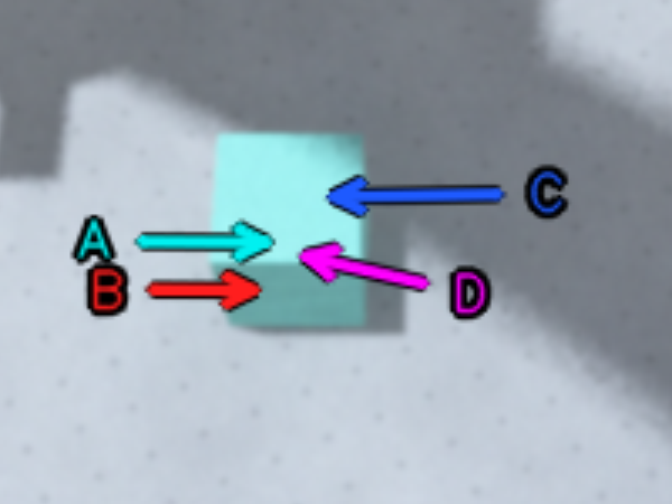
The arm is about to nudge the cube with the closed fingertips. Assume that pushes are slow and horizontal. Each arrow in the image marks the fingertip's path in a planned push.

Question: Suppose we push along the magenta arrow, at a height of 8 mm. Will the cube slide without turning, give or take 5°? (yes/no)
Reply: yes
